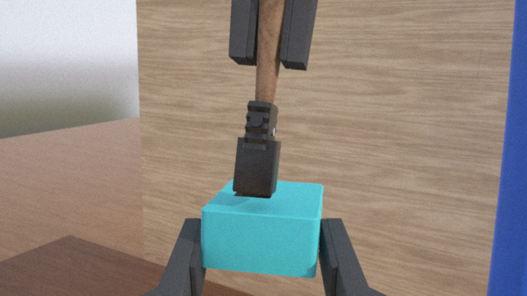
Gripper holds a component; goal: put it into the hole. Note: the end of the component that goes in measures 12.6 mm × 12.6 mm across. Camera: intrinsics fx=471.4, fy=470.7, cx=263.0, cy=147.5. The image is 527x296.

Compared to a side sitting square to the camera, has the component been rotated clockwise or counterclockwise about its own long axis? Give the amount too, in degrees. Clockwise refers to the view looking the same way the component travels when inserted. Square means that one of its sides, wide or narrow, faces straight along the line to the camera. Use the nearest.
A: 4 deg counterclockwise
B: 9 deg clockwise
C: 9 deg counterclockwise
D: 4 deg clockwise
B
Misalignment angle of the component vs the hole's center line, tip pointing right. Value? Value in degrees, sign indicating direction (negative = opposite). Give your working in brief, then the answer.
Tip at (254, 191)
50 mm back along its center line: (271, 38)
If it were straight, that would be at (259, 34)
The difference has a component of 11.9 px right
At about 3.16 px/mm, that's 11.9 / 3.16 = 3.8 mm
Its rear end leans asin(3.8 / 50) = 4° that way, so its tip points left
So: -4
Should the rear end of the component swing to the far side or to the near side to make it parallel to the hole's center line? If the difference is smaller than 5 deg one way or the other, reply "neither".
near side
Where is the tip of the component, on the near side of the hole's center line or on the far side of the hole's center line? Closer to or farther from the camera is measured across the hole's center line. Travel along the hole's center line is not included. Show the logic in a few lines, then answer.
Tip at (254, 191), hole at (254, 192)
Gap along the axis ≈ 5.2 mm
Pushed straight in, it lands at (254, 207)
Its miss has a component of 14.6 px to the near side
Scale that way ≈ 0.77 px/mm
Offset = 14.6 / 0.77 = 19.0 mm
So: near side
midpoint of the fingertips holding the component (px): (269, 63)
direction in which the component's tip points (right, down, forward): [-0.11, 0.99, 0.03]
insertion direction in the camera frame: [-0.04, 0.99, 0.16]
